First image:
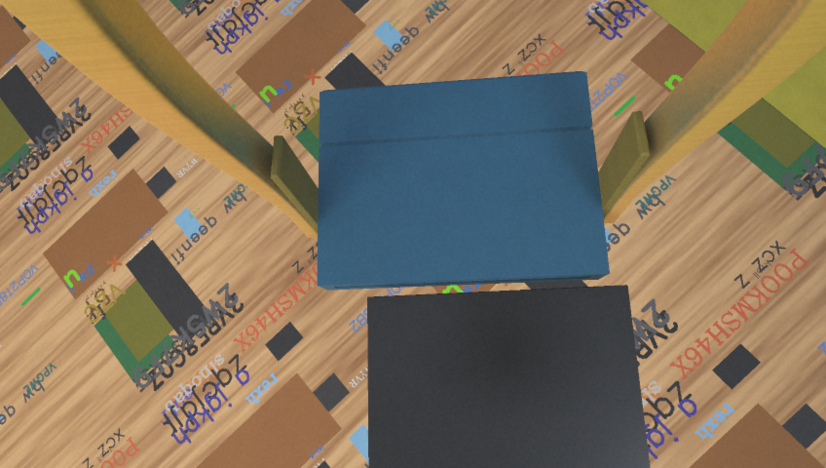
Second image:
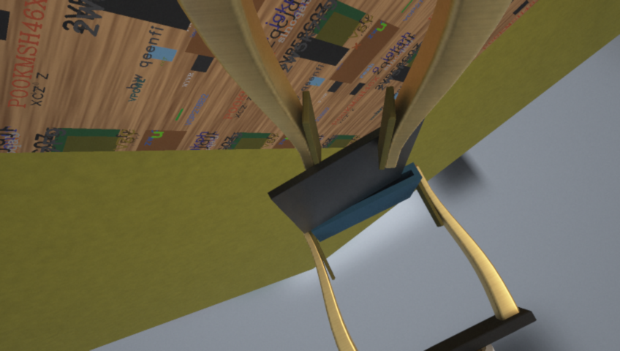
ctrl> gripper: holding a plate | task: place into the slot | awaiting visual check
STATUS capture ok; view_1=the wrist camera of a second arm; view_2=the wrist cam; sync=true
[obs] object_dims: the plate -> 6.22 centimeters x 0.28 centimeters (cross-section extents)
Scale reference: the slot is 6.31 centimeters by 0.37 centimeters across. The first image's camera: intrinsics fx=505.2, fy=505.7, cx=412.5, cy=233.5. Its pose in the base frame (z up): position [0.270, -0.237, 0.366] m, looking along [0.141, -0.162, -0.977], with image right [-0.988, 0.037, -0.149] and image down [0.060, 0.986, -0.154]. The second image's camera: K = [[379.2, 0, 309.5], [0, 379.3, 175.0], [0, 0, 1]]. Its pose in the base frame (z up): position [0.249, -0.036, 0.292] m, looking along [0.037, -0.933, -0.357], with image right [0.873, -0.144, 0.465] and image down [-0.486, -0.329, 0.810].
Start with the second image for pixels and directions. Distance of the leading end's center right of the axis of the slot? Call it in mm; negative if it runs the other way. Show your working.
Leading end at [351, 203], slot at [363, 196]
Gap along the axis ≈ 2.7 mm
Pushed straight in, it lands at [351, 204]
Its miss has a component of 11.8 px left
Scale that way ≈ 1.78 px/mm
Offset = 11.8 / 1.78 = 6.6 mm
Answer: -6.6
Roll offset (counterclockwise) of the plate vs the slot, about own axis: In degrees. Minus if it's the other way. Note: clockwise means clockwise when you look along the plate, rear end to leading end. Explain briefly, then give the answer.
Across its leading end, its midline runs from [303, 231] to [398, 175]
Matched to the slot, that would run from [301, 227] to [401, 178]
So it's rolled about 5° counterclockwise
Answer: 5
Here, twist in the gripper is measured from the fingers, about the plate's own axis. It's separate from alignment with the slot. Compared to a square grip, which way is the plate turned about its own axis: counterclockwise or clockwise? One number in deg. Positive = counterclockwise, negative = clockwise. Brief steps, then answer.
Across its leading end, its midline runs from [303, 231] to [398, 175]
Square in the fingers, that would run from [296, 204] to [408, 202]
So it's rolled about 30° counterclockwise
Answer: 30
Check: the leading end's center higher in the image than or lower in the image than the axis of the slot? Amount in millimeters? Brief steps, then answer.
Leading end at [351, 203], slot at [363, 196]
Gap along the axis ≈ 2.7 mm
Pushed straight in, it lands at [351, 204]
Its miss has a component of 7.3 px down in the image
Scale that way ≈ 1.73 px/mm
Offset = 7.3 / 1.73 = 4.2 mm
Answer: lower, 4.2 mm
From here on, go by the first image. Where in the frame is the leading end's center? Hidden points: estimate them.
[492, 291]
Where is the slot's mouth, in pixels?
[459, 282]
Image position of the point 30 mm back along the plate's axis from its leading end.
[500, 421]
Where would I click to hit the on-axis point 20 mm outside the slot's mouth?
[463, 365]
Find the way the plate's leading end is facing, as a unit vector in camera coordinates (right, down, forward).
[-0.03, -0.97, 0.22]
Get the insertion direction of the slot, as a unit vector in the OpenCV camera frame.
[-0.03, -0.97, 0.22]
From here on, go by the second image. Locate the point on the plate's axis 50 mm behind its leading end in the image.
[350, 179]
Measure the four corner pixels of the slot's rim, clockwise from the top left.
[311, 218], [411, 169], [414, 175], [314, 224]
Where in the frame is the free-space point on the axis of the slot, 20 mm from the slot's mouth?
[363, 188]
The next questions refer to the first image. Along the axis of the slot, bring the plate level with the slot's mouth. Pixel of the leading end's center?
[491, 280]
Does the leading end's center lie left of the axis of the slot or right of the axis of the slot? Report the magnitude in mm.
right, 7.8 mm
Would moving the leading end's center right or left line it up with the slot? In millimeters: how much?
left, 7.8 mm
